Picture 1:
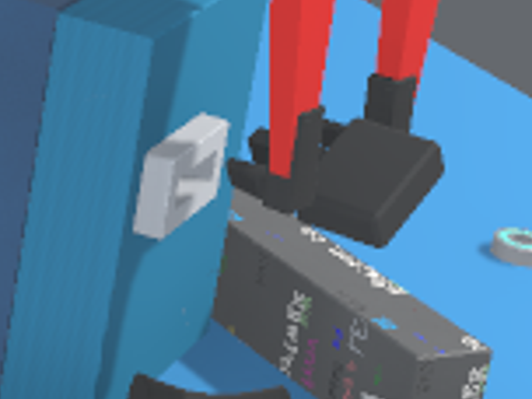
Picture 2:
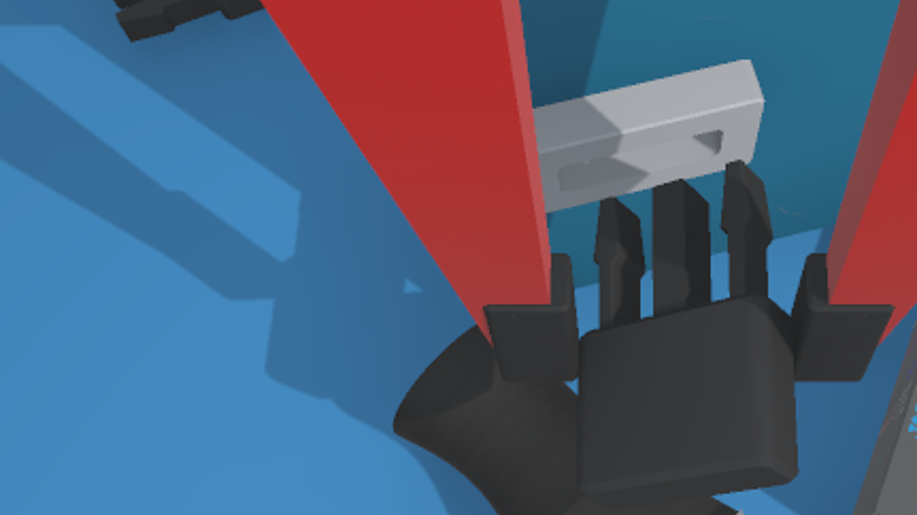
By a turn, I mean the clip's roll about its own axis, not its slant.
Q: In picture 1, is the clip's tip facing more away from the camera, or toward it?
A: Away
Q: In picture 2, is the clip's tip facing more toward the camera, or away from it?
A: Away
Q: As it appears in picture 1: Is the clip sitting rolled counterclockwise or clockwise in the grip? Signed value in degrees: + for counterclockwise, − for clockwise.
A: 30.0
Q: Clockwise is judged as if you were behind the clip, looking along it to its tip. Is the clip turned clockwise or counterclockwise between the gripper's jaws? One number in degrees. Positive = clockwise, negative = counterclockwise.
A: -30.0
